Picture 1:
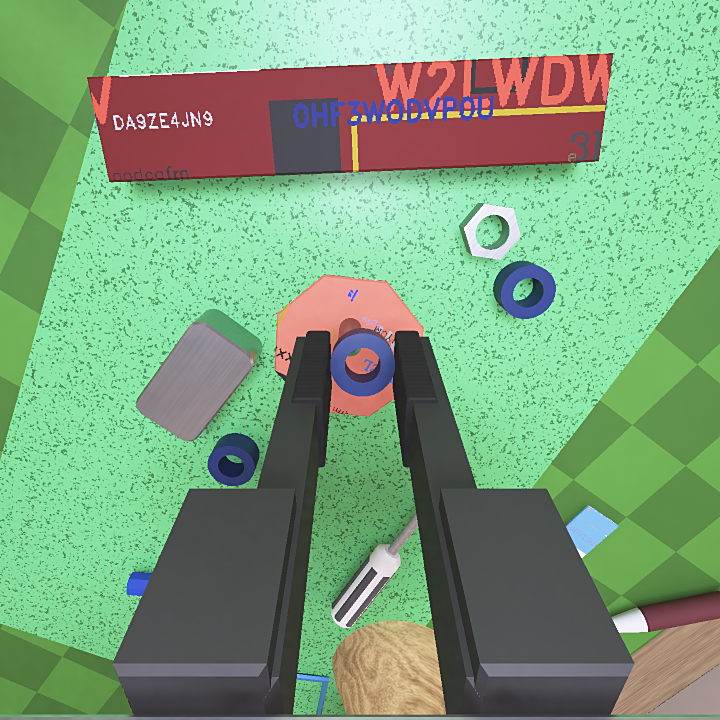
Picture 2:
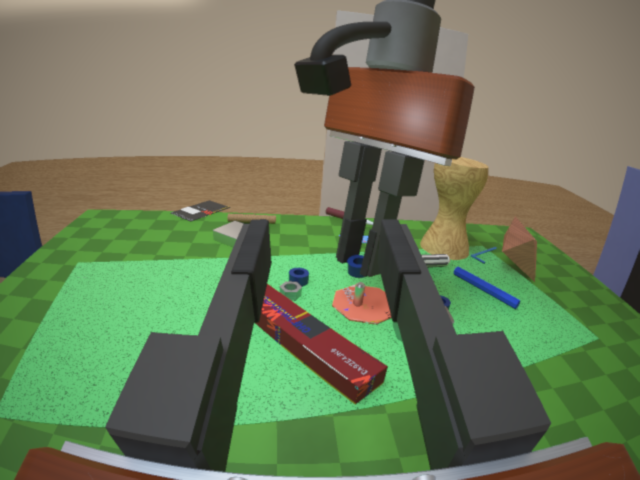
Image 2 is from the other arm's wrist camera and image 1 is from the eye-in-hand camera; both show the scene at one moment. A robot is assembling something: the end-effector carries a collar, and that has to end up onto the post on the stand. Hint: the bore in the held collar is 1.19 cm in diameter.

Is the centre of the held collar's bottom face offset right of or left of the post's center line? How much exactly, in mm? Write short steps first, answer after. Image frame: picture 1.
Leading end at [362, 357], post at [349, 346]
Gap along the axis ≈ 10.4 mm
Pushed straight on, it lands at [361, 347]
Its miss has a component of 12.2 px right
Scale that way ≈ 2.66 px/mm
Offset = 12.2 / 2.66 = 4.6 mm
Answer: right, 4.6 mm
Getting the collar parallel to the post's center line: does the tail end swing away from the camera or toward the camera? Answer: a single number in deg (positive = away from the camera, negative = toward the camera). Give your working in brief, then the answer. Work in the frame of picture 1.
If it were straight, the collar would be seen about 21° from end-on
It's seen about 13° from end-on
Its tail end leans 21 - 13 = 8° toward the camera, so its leading end points away from the camera
Answer: 8
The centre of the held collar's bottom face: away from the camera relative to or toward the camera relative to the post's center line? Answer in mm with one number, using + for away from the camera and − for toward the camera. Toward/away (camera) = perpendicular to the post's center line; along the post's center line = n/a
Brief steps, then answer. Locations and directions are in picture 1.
Picture 1: leading end at [362, 357], post at [349, 346]
Picture 2: leading end at [359, 271], post at [360, 283]
Let g be the gap along the axis, d the offset away from picture 1's camera, and s the offset to the right in picture 1
s ≈ 4.6 mm
In picture 1 it looks 3.8 mm out along the axis: 0.34 g + 0.94 d - 0.04 s = 3.8
In picture 2 it looks 10.6 mm out along the axis: 0.86 g + 0.39 d + 0.32 s = 10.6
Solving: g = 10.4 mm, d = 0.5 mm
Answer: 0.5
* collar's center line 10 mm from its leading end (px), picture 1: [362, 364]
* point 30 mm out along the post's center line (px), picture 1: [348, 378]
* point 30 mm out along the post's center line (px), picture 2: [365, 254]
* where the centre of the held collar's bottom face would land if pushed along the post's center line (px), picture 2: [357, 281]
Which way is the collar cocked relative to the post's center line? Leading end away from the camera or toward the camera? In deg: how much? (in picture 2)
away, 6°
